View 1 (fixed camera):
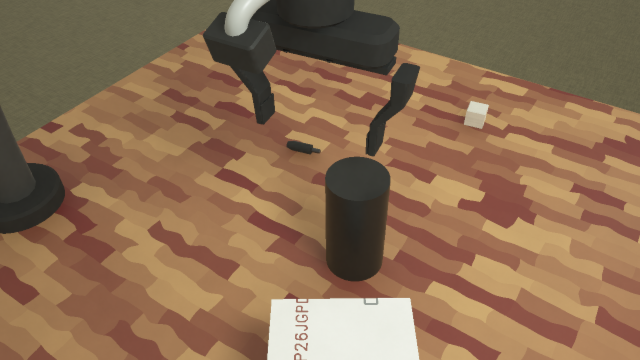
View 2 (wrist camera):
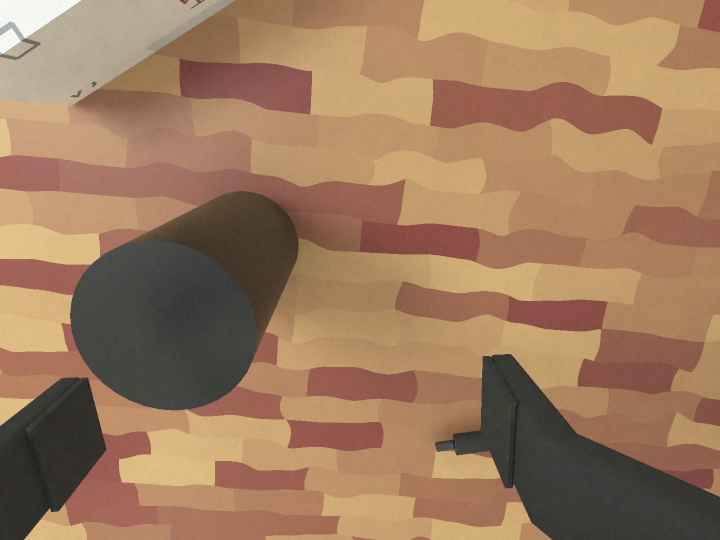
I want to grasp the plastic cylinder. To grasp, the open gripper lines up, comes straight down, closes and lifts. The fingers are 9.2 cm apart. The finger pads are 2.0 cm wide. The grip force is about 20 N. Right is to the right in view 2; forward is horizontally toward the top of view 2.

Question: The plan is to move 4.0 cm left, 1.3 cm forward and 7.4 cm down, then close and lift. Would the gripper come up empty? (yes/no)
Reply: no

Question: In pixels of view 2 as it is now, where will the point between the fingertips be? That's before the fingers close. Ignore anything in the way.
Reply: [208, 263]
